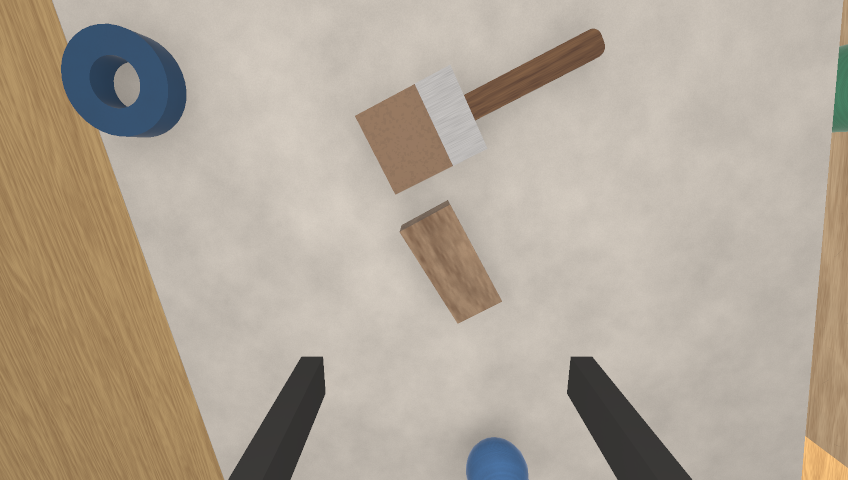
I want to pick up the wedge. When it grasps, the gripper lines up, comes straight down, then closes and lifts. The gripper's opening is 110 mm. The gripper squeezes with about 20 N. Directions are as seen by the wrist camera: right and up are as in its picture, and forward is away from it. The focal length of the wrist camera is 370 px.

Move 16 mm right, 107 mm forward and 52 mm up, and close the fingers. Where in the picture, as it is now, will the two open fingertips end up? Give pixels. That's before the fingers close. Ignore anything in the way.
(385, 251) and (533, 251)

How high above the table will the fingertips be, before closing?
8 mm

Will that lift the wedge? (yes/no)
yes

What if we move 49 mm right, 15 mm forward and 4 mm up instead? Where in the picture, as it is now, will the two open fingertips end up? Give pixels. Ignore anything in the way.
(431, 354) and (654, 354)

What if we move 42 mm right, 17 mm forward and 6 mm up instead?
(419, 349) and (639, 349)

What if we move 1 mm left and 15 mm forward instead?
(330, 362) and (553, 363)

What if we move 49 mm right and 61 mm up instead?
(433, 240) and (676, 240)

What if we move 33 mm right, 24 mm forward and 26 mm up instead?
(401, 306) and (613, 306)

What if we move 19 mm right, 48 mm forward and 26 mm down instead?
(380, 389) and (569, 389)

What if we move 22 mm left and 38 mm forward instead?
(303, 348) and (501, 349)

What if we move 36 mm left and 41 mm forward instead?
(279, 347) and (475, 347)
